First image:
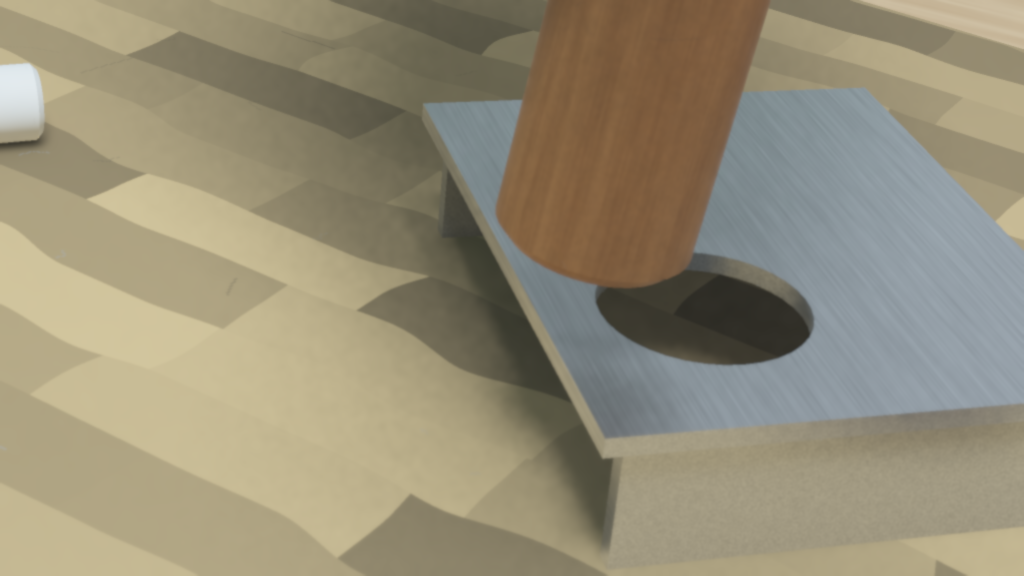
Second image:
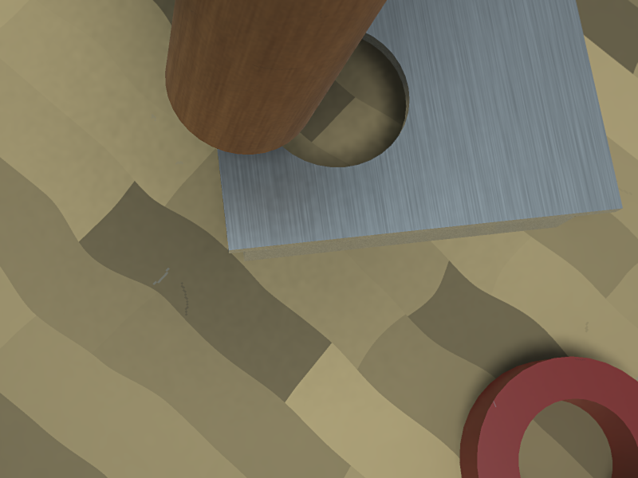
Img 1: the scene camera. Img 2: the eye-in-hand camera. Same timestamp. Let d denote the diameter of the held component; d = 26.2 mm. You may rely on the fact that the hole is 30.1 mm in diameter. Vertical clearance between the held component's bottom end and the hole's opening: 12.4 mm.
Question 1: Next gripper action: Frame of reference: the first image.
Tilt the held component's tail end 8° left and 2° toward the camera, pivoting on its lower end. Move the held component 16 mm right and 10 mm away from the camera. Then push it straight in.
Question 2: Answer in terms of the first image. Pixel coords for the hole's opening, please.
[704, 306]
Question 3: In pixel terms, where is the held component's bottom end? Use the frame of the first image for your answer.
[590, 243]
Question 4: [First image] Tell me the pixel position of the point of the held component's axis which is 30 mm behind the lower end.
[649, 32]
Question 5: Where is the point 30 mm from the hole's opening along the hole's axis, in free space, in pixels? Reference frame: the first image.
[736, 106]
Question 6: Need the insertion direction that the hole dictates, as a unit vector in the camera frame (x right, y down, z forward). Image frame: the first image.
[-0.09, 0.86, 0.50]
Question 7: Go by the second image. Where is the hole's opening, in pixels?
[333, 94]
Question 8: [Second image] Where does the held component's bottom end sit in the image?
[240, 87]
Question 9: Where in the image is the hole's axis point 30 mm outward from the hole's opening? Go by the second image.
[360, 14]
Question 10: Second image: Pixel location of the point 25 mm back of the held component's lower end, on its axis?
[267, 15]
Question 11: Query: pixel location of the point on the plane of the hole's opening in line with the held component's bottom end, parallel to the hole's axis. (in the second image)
[239, 114]
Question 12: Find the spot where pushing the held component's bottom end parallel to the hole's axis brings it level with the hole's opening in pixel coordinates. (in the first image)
[579, 325]
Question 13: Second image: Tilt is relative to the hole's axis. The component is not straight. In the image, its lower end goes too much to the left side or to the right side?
left
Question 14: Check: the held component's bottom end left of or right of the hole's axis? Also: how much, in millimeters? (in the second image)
left, 17 mm
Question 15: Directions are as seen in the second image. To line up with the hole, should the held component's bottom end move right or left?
right
